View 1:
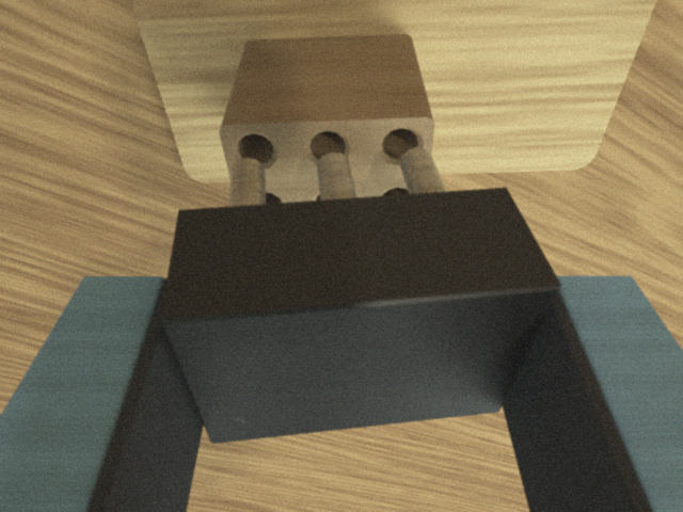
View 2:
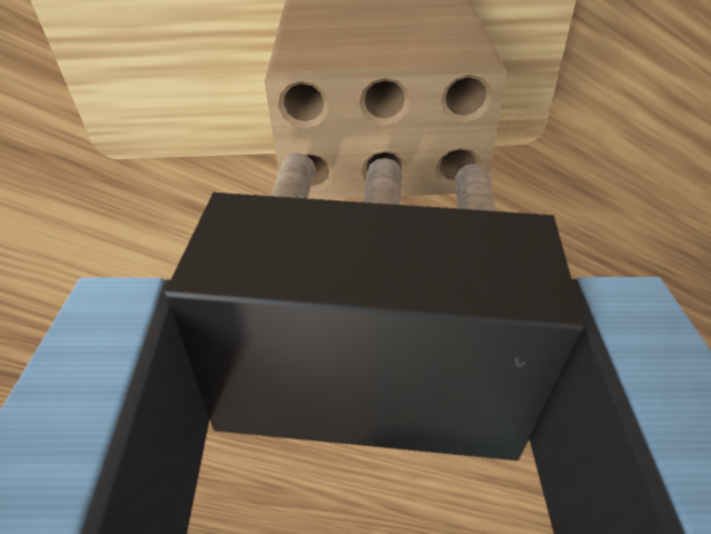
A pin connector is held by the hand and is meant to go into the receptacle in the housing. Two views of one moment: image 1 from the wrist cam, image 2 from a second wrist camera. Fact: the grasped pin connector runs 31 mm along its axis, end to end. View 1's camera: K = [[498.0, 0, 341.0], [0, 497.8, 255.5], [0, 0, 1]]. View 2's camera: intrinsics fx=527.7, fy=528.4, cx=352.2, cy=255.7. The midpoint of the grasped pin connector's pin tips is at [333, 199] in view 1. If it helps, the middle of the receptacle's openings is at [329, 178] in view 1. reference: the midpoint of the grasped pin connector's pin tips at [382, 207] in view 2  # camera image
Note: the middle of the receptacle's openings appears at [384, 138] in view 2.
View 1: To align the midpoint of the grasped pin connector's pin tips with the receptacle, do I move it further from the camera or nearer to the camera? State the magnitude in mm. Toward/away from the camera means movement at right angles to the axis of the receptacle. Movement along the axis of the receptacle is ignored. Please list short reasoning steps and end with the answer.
View 1: leading end at [333, 199], receptacle at [329, 178]
View 2: leading end at [382, 207], receptacle at [384, 138]
Let g be the gap along the axis, d the offset away from view 1's camera, and s the offset to the right in view 1
s ≈ 0.6 mm
In view 1 it looks 3.1 mm out along the axis: 0.6 g + 0.8 d = 3.1
In view 2 it looks 9.7 mm out along the axis: 0.51 g - 0.85 d - 0.13 s = 9.7
Solving: g = 11.4 mm, d = -4.7 mm
=> further, 4.7 mm
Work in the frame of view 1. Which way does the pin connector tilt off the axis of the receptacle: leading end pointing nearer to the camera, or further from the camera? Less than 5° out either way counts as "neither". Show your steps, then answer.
Leading end at [333, 199]
30 mm back along its center line: [362, 372]
If it were straight, that would be at [332, 374]
The difference has a component of 0.6 px nearer to the camera
At about 4.82 px/mm, that's 0.6 / 4.82 = 0.1 mm
Its rear end leans asin(0.1 / 30) = 0° that way
=> neither
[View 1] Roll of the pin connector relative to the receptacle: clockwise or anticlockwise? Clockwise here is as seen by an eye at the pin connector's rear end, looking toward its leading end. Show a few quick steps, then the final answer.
Across its leading end, its midline runs from [242, 205] to [421, 193]
Matched to the receptacle, that would run from [242, 208] to [422, 190]
So it's rolled about 3° clockwise
=> clockwise
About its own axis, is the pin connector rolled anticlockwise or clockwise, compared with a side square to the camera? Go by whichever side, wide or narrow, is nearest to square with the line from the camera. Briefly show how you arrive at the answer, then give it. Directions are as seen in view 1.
Across its leading end, its midline runs from [242, 205] to [421, 193]
Square to the camera, that would run from [244, 214] to [422, 184]
So it's rolled about 7° clockwise
=> clockwise
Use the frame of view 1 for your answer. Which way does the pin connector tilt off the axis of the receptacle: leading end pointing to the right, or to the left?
left
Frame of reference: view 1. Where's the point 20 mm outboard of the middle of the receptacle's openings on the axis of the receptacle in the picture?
[328, 262]
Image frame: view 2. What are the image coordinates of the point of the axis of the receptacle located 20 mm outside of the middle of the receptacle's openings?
[392, 220]
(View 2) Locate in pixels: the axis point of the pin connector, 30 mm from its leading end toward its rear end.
[365, 385]
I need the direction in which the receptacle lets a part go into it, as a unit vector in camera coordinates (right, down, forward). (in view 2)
[-0.01, -0.69, 0.73]
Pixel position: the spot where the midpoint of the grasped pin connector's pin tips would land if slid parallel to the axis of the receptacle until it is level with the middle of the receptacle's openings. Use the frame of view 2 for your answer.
[379, 163]
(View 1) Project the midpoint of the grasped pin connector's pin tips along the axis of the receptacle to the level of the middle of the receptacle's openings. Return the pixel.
[333, 156]
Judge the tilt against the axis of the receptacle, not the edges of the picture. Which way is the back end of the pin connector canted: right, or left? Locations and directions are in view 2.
It's canted left.
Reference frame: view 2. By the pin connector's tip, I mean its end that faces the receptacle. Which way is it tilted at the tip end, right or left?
right
